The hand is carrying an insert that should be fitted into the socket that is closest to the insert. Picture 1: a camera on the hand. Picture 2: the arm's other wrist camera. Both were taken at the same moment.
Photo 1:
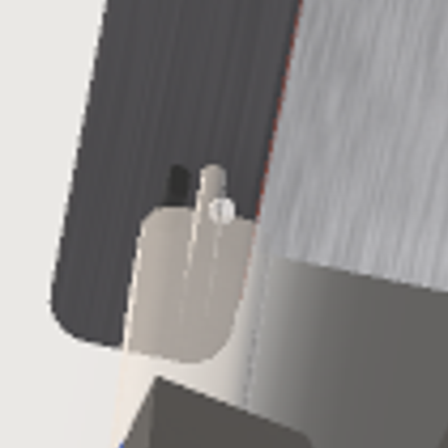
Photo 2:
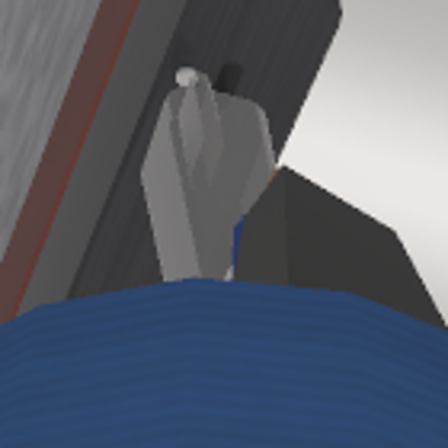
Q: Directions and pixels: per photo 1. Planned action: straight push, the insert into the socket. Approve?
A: Not yet. Tilt the insert's back end 14.5 deg up in the image, pivoting on its leading end. Shift the insert 2.9 mm left and 0.8 mm down in the image. Then slide it straight in.

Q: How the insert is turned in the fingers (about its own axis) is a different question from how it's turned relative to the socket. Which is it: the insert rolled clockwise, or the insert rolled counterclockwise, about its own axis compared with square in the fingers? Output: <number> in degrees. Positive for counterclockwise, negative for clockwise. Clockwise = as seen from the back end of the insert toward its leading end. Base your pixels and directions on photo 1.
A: 14.5

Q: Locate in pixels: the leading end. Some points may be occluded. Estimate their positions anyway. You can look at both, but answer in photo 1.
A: (210, 194)

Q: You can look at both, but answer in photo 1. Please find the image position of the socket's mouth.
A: (173, 200)

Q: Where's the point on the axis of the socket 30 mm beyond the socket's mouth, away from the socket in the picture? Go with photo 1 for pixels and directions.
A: (133, 316)

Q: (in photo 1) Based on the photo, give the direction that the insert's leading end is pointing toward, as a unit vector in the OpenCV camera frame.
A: [0.09, -0.36, 0.93]

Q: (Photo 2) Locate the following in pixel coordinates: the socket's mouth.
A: (225, 86)

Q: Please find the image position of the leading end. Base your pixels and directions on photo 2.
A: (193, 97)

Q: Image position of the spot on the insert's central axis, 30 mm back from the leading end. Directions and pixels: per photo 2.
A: (223, 240)

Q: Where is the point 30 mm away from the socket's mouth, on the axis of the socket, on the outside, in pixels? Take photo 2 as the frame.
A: (245, 310)

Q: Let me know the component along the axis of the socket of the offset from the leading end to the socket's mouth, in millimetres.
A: 1.3 mm

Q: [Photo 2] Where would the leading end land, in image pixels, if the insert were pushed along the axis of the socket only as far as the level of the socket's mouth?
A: (193, 90)

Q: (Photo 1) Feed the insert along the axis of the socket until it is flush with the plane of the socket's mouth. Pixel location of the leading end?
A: (211, 190)

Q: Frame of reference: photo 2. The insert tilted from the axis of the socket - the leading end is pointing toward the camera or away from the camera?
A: away

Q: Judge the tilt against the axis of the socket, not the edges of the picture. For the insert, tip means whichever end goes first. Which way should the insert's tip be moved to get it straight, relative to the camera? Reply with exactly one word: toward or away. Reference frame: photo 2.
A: toward

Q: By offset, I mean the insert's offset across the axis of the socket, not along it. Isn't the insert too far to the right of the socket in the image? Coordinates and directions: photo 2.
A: No

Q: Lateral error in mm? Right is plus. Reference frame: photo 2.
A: -3.0 mm
